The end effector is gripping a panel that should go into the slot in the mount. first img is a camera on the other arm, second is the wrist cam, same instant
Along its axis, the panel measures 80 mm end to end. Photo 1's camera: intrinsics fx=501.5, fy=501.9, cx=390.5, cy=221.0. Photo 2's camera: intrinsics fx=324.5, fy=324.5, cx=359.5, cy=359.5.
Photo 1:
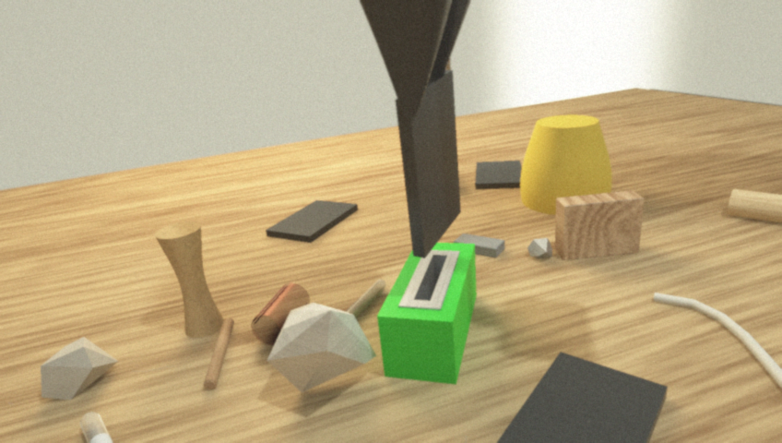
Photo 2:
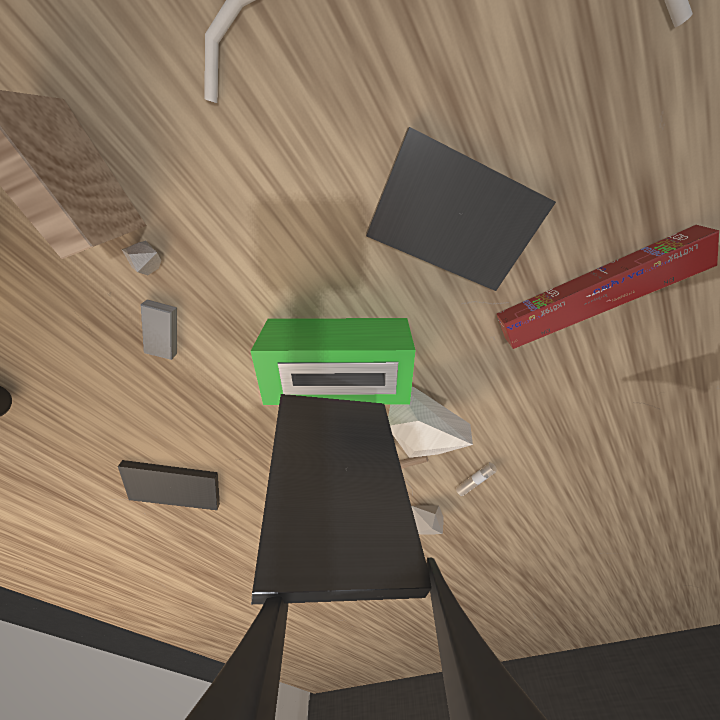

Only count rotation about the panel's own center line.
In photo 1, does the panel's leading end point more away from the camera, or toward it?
away
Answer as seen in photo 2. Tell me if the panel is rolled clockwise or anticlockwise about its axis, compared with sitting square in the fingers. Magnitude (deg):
12.7 degrees clockwise
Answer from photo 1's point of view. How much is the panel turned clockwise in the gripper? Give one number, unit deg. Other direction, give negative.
+12.7
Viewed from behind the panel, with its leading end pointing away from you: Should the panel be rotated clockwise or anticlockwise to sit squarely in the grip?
anticlockwise
